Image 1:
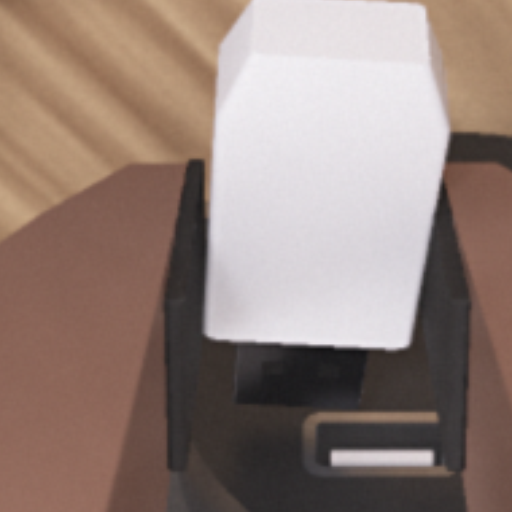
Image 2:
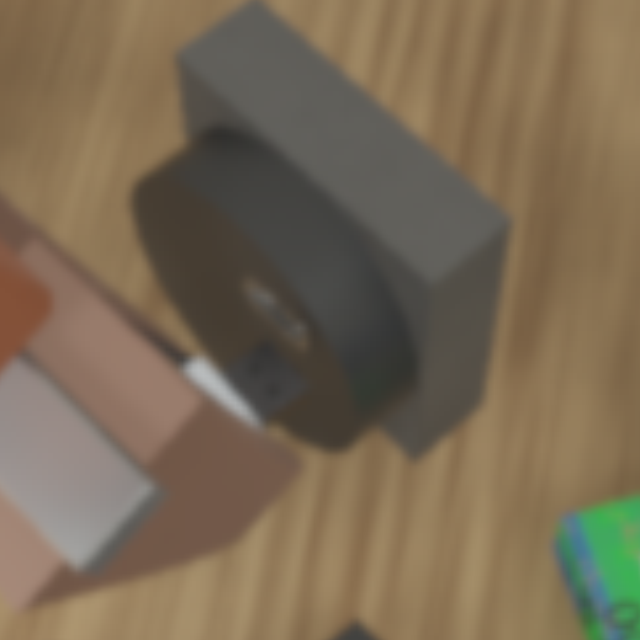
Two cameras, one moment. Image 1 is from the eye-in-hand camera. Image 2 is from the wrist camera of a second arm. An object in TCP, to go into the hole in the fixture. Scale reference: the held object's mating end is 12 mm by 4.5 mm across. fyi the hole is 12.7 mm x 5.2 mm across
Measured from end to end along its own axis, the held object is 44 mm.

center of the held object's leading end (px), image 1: (295, 389)
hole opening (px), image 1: (382, 444)
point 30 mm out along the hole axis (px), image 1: (393, 223)
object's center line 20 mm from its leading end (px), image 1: (313, 243)
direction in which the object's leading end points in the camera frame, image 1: [-0.08, 0.71, 0.69]
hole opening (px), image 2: (276, 314)
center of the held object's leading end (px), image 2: (289, 368)
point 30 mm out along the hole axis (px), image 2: (144, 418)
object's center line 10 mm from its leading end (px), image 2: (243, 400)
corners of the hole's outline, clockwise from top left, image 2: (250, 282), (300, 329), (301, 345), (252, 299)
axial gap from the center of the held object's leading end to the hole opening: 4.5 mm
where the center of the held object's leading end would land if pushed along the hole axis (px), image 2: (308, 353)
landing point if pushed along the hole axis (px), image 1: (295, 419)
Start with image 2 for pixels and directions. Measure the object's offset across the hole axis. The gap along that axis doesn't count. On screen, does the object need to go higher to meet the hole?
Yes
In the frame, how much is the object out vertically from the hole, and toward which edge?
8.7 mm, toward the bottom edge
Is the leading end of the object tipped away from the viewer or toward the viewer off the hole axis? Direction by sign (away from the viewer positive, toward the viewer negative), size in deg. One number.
-2
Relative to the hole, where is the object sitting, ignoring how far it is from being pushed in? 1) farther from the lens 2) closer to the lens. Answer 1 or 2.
2
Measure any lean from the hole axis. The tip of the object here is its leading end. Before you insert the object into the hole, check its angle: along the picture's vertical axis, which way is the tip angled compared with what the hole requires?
Down
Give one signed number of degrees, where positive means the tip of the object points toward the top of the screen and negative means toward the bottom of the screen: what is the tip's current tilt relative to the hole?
-4
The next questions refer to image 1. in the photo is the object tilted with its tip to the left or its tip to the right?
left
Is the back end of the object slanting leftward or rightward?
It slants rightward.
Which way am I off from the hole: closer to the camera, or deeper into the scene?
Deeper into the scene.
